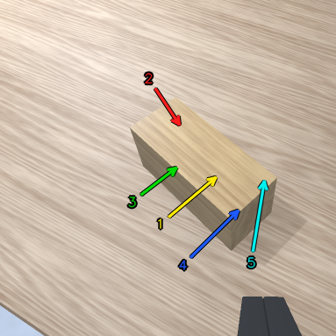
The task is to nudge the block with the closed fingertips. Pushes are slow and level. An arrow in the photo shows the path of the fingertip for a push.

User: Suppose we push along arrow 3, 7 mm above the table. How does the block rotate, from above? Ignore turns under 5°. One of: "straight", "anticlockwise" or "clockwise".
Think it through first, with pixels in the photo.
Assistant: The push goes from (141, 194) to (175, 168).
In the photo, it goes mostly right.
The center of mass is at (202, 171). Projected to the push's height, it's at (204, 184).
The push's line passes above the center of mass.
Pushing right, above the center of mass, turns it clockwise.
Answer: clockwise
